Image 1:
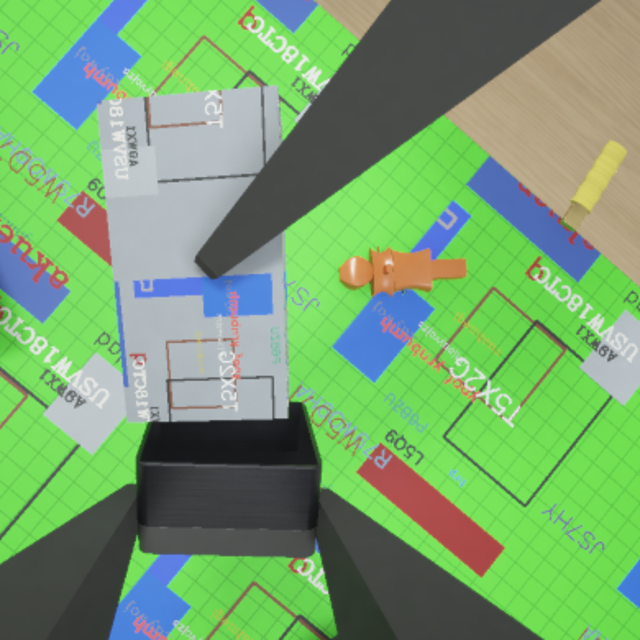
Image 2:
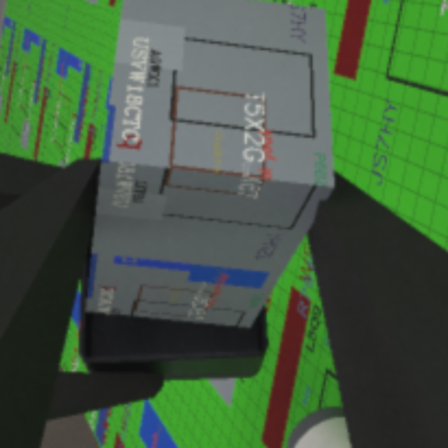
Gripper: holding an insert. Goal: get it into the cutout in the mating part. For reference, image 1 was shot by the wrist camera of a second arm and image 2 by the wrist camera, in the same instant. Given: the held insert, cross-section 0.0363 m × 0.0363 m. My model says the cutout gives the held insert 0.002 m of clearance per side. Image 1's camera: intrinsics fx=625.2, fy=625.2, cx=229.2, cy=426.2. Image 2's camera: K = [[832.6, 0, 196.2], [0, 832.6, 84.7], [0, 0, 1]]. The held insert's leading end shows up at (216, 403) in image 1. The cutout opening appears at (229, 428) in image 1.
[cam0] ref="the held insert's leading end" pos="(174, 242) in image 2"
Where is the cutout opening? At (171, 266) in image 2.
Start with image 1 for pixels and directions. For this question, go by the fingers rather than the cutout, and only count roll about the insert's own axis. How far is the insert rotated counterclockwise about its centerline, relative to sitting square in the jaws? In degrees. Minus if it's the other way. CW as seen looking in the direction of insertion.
-2.1
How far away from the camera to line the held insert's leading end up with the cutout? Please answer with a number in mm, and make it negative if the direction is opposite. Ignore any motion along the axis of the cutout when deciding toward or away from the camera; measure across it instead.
-0.7
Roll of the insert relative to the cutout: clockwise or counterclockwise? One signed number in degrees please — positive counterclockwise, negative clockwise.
-5.4
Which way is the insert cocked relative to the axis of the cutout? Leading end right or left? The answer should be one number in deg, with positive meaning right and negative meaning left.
4.3
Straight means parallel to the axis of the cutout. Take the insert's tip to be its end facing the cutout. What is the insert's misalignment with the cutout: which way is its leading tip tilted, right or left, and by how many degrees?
Right, 4.3 degrees
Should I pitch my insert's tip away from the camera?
Yes.
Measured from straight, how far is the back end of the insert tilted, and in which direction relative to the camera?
8.5°, away from the camera
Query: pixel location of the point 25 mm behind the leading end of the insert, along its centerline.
(210, 301)
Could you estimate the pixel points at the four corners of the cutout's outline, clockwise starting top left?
(159, 398), (301, 402), (318, 465), (139, 460)
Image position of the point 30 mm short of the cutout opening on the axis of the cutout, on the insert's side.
(232, 311)
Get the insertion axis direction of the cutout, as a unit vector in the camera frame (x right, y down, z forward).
[-0.02, 0.92, 0.39]
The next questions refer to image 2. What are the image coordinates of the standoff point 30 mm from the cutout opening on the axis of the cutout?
(168, 220)
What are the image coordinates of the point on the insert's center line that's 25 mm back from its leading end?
(188, 192)
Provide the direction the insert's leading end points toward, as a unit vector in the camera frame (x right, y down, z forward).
[-0.14, 0.56, 0.81]
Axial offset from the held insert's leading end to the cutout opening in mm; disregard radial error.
6.5 mm
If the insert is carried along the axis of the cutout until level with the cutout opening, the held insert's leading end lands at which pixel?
(174, 251)
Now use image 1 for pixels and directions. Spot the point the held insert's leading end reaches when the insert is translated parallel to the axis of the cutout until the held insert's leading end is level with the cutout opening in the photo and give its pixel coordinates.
(216, 426)
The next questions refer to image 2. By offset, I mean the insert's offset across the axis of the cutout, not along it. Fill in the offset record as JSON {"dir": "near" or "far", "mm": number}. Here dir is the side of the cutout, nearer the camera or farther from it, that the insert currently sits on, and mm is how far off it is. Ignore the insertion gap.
{"dir": "far", "mm": 3.5}
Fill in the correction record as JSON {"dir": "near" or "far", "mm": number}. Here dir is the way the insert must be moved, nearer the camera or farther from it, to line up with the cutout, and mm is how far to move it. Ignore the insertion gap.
{"dir": "near", "mm": 3.5}
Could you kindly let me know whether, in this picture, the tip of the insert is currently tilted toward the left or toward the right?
The tip is tilted toward the left.
